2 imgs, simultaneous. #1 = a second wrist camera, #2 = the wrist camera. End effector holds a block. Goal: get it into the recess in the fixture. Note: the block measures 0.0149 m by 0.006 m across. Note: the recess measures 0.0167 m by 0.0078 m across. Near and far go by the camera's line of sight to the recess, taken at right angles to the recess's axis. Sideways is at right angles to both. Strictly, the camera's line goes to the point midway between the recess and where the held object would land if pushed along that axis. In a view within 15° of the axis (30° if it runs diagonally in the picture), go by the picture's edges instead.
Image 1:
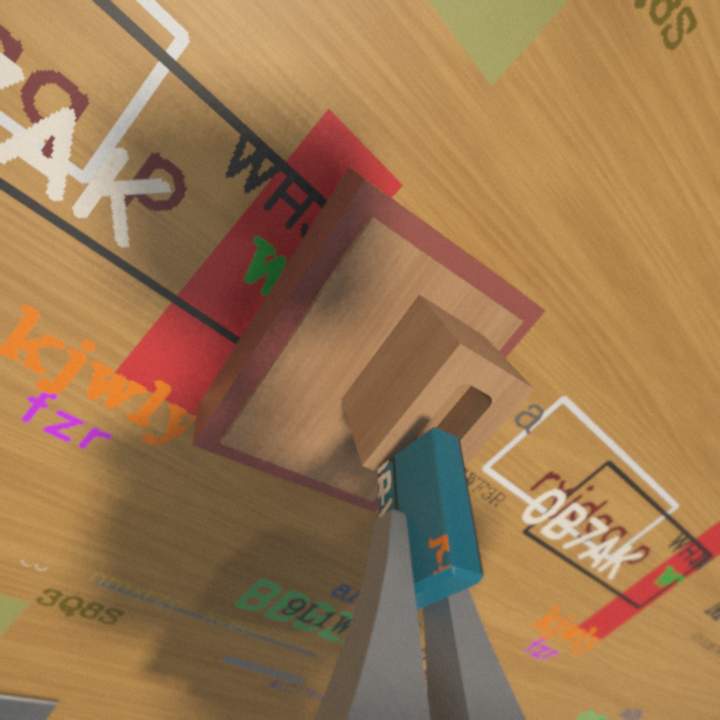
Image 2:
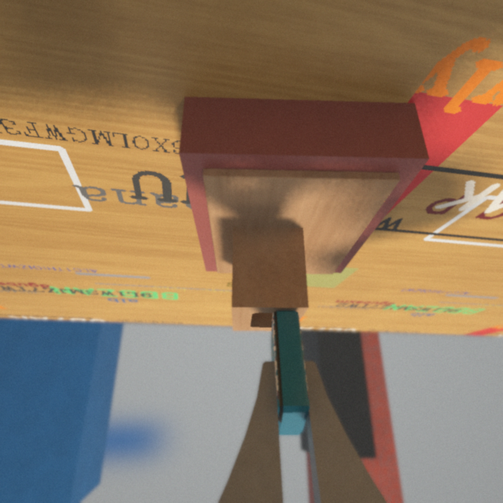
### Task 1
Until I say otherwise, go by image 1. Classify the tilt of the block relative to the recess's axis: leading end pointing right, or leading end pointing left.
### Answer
right
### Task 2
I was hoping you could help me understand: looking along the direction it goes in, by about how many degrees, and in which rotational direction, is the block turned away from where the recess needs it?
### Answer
2° counterclockwise
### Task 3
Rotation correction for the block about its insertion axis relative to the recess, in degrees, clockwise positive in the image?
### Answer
+2
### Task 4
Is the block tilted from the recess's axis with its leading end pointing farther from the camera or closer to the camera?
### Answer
closer
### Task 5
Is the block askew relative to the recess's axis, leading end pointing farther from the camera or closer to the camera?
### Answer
closer
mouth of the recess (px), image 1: [448, 427]
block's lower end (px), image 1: [416, 450]
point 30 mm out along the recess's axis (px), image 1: [539, 580]
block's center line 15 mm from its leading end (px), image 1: [425, 539]
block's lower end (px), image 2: [283, 325]
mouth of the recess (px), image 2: [265, 320]
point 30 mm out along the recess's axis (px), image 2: [268, 453]
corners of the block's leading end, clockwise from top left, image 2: [276, 310], [294, 310], [290, 339], [273, 339]
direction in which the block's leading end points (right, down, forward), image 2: [-0.01, -0.72, 0.70]
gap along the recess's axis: 2 mm
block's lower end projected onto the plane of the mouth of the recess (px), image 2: [283, 316]
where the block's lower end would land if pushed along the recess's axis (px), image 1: [412, 441]
